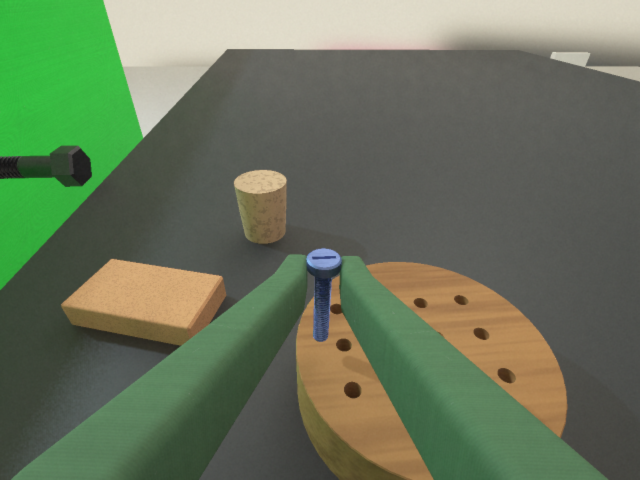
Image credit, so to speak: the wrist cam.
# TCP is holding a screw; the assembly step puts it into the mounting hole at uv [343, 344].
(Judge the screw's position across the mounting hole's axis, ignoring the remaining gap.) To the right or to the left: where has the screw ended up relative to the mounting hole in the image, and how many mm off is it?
To the left, 9.3 mm
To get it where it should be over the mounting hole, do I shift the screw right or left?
right
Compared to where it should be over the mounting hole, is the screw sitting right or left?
left
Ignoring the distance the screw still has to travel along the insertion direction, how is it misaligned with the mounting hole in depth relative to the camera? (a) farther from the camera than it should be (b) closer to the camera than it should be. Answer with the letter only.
b
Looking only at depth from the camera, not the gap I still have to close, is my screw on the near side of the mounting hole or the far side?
It's on the near side.
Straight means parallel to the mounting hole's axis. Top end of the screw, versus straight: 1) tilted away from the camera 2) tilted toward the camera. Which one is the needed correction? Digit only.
2
